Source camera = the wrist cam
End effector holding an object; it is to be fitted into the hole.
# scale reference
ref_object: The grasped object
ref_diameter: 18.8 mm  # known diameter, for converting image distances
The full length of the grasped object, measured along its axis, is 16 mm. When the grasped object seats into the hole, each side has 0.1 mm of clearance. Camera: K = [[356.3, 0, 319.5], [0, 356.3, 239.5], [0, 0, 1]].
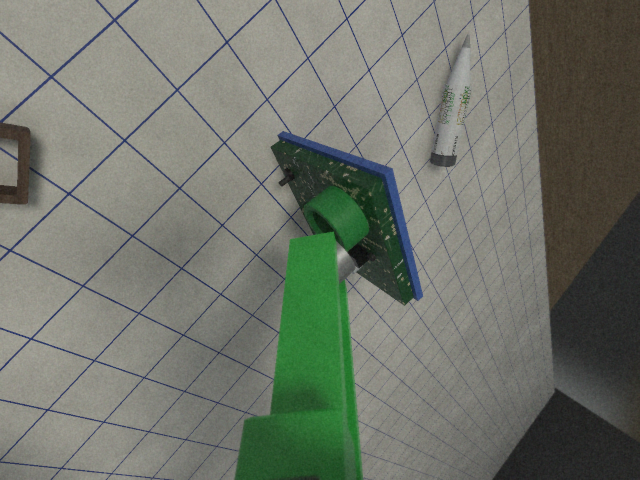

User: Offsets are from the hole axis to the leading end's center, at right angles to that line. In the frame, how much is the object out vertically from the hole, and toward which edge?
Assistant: 12.0 mm, toward the bottom edge
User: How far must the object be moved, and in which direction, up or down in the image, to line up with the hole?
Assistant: 12.0 mm up
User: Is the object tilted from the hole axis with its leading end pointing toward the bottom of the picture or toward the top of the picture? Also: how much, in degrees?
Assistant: up, 1°
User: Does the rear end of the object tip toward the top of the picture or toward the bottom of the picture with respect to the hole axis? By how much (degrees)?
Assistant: down, 1°
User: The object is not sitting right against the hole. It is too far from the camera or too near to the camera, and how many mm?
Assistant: Too near to the camera, by 11.4 mm.
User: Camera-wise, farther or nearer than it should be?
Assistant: Nearer
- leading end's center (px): (339, 253)
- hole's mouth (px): (323, 230)
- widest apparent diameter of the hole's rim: 42 px
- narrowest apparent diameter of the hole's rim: 12 px
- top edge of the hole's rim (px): (310, 214)
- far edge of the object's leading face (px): (334, 256)
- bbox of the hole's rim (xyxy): [309, 213, 338, 246]
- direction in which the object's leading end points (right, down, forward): [0.73, -0.63, 0.25]
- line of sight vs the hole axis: 73°
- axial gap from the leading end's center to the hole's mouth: 4.7 mm
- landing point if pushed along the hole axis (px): (347, 246)
